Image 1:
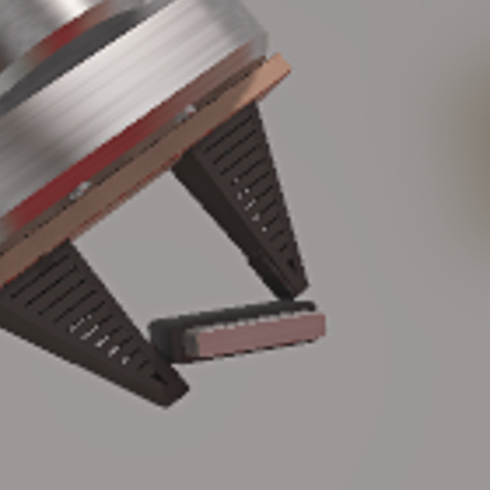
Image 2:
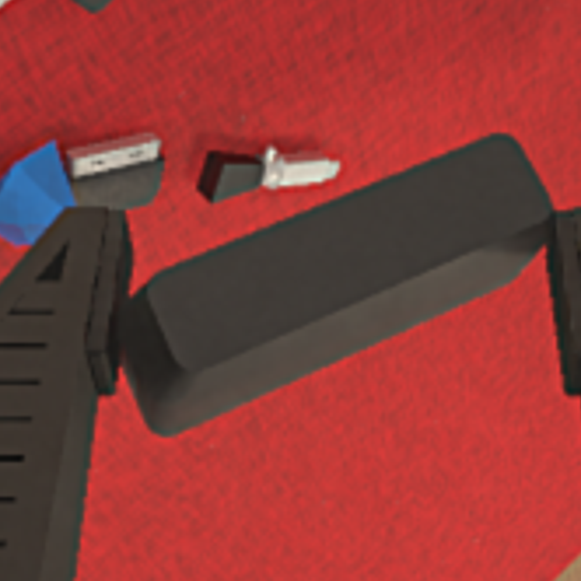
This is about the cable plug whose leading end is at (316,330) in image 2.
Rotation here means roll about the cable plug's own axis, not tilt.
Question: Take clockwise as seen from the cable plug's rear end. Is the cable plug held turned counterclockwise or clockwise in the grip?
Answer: counterclockwise
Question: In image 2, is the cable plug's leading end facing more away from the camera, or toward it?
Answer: away
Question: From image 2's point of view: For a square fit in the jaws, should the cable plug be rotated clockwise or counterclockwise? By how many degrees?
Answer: clockwise, 26°
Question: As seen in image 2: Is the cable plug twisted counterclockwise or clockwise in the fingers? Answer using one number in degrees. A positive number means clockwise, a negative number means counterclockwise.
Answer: -26
